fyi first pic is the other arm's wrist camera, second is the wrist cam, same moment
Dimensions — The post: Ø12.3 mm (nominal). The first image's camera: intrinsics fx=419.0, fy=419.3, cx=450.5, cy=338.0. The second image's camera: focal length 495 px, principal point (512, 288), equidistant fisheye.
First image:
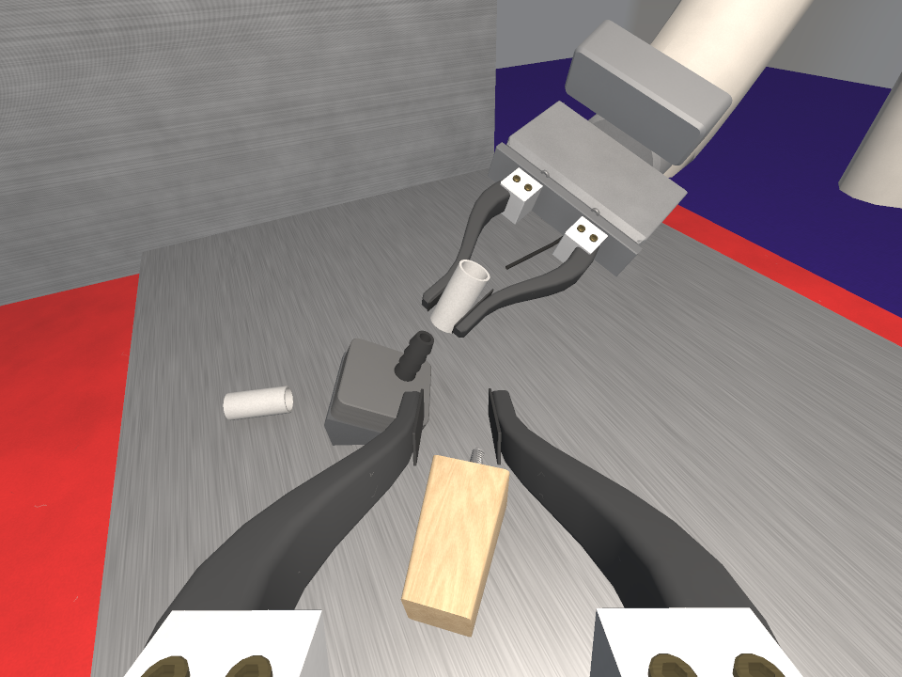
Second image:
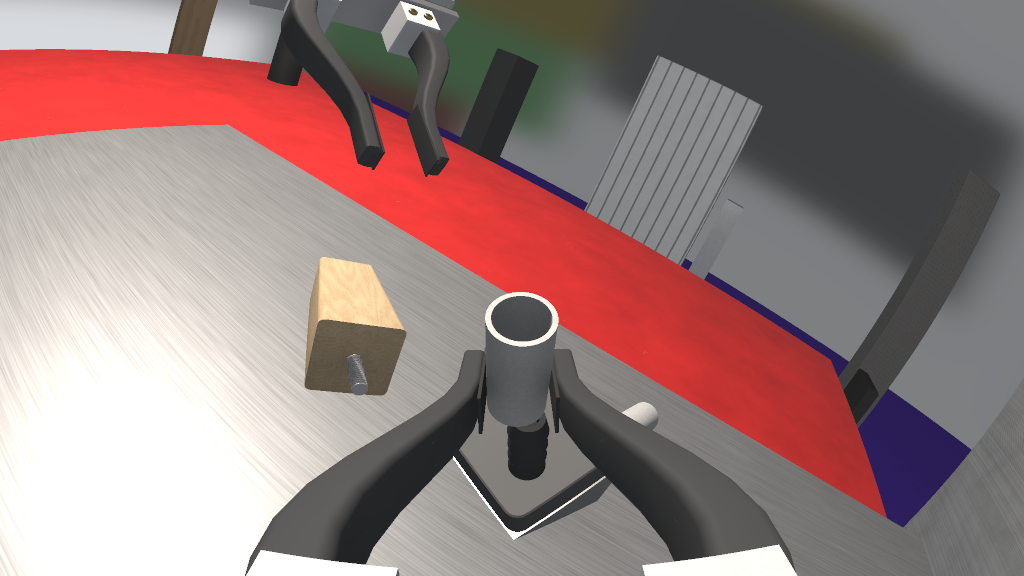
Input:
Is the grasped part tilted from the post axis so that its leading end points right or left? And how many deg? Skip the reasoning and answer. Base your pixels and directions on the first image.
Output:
Right, 1°
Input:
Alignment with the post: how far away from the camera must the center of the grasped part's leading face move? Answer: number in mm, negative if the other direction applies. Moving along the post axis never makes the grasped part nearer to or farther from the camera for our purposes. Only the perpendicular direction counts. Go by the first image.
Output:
-2
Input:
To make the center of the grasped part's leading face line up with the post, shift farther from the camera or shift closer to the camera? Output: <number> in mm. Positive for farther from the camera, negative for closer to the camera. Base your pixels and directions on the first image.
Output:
-2
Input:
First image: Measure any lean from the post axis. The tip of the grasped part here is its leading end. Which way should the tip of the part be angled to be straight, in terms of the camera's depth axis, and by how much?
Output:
Away from the camera, 2°
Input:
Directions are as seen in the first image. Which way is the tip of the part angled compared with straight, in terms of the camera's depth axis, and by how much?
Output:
Toward the camera, 2°
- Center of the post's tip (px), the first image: (425, 337)
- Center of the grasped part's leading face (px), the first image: (444, 322)
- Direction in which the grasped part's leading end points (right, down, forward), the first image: [-0.42, 0.70, 0.58]
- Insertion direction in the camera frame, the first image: [-0.43, 0.66, 0.61]
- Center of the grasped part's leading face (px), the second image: (516, 401)
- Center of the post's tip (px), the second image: (528, 417)
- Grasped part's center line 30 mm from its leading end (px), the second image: (521, 323)
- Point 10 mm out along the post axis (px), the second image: (529, 397)
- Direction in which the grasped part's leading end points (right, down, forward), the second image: [-0.03, 0.72, 0.70]
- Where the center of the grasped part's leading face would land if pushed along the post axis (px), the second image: (516, 427)
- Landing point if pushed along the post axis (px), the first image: (434, 339)
